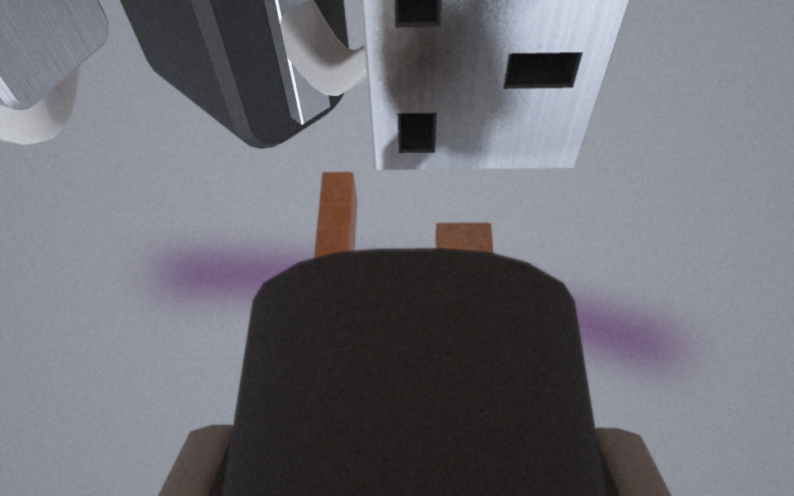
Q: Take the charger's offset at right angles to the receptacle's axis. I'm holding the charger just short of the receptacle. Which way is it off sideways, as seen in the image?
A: Left.
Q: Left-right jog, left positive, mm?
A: -12.1 mm
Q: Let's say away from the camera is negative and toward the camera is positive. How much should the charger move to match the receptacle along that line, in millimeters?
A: +16.8 mm
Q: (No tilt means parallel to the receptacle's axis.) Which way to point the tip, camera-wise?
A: Away from the camera.
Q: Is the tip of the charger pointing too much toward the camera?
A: Yes
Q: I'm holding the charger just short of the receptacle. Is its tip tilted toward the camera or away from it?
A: Toward the camera.
